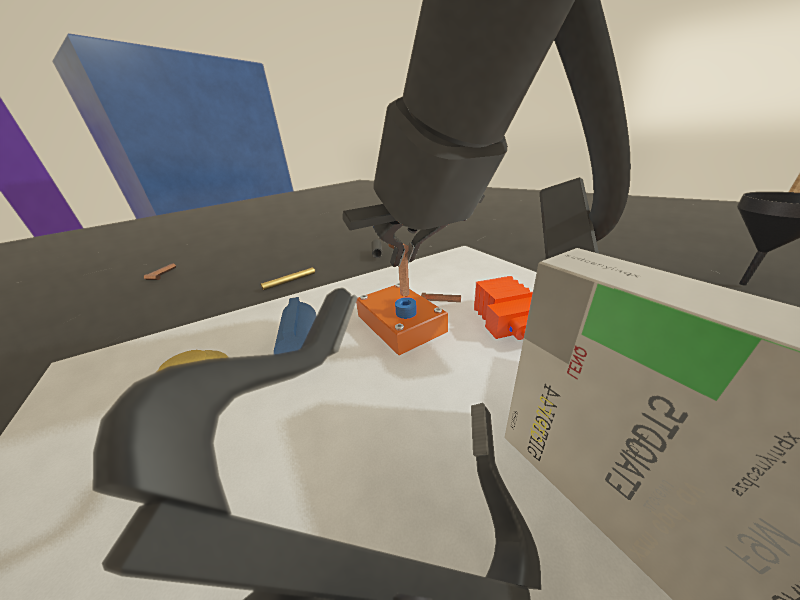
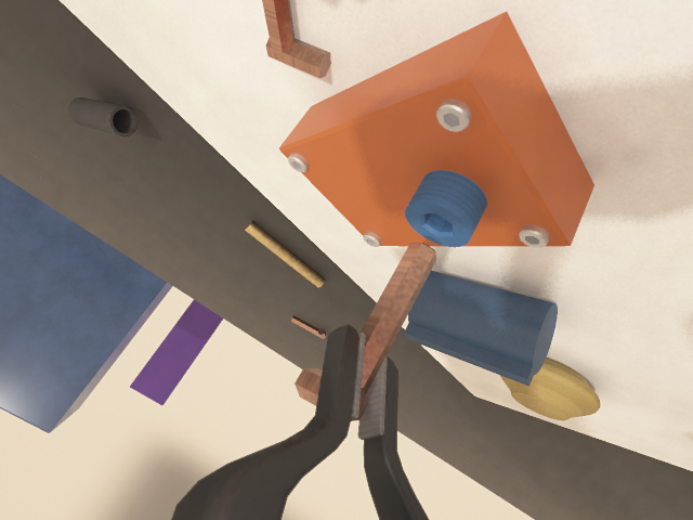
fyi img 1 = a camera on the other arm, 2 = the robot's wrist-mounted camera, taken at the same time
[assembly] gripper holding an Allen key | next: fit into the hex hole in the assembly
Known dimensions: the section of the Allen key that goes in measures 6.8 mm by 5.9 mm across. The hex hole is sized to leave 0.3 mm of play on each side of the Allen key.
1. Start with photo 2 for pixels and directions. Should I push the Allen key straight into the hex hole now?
Yes. It's lined up and straight, so slide it straight in.
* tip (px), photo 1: (405, 294)
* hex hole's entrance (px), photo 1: (405, 302)
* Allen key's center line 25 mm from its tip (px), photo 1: (402, 262)
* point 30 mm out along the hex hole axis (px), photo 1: (403, 265)
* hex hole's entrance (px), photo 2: (436, 225)
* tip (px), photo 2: (424, 249)
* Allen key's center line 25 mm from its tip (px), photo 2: (370, 350)
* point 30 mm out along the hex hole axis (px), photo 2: (373, 342)
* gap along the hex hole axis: 6.7 mm
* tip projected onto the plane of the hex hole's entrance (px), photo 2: (437, 225)
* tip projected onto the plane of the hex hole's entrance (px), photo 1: (405, 302)
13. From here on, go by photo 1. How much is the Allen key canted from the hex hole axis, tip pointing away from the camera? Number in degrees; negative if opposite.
0.0
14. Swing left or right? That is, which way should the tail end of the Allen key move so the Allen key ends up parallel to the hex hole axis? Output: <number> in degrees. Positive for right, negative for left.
0.0
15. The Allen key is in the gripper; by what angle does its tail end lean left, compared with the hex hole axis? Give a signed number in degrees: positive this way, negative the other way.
0.0
